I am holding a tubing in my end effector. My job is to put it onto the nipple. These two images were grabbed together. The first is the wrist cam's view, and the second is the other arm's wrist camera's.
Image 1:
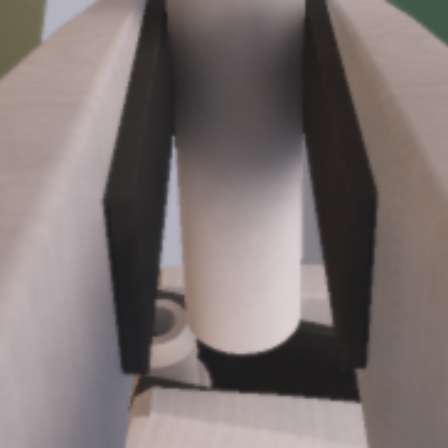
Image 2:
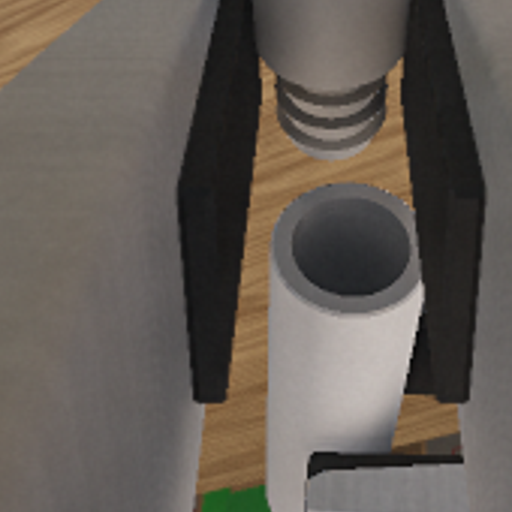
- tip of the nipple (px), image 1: (156,321)
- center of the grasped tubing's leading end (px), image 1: (243,313)
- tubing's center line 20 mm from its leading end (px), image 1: (239,185)
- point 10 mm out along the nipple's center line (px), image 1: (151,264)
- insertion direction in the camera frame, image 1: [0.02, 0.86, 0.50]
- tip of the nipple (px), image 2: (331,127)
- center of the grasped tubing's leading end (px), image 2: (351,244)
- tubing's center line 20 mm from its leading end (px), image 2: (338,352)
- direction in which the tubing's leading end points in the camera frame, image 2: [0.05, -0.70, -0.71]
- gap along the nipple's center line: 3.0 mm
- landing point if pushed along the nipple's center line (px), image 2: (351,226)
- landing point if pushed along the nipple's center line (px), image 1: (243,329)
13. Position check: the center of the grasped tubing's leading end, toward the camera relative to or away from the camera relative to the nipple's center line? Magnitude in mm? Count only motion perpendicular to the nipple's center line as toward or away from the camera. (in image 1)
2.7 mm toward
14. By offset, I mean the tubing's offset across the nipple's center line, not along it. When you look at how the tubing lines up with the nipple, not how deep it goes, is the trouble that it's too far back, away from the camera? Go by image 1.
No
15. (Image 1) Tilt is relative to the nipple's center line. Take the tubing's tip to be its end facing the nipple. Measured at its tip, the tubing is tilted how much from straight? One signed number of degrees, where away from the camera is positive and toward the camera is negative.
-3°
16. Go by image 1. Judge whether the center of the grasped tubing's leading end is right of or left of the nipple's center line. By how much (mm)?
11.6 mm right
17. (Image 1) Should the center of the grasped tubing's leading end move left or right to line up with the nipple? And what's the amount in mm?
11.6 mm left
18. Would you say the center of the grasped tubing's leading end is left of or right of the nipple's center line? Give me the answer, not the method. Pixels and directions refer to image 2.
right
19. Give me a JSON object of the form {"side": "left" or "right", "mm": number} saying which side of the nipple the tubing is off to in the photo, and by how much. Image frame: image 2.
{"side": "right", "mm": 2.0}
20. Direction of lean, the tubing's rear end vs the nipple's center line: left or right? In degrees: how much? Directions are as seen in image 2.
3° left
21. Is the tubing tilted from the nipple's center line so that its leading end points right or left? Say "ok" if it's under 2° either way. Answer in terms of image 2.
right
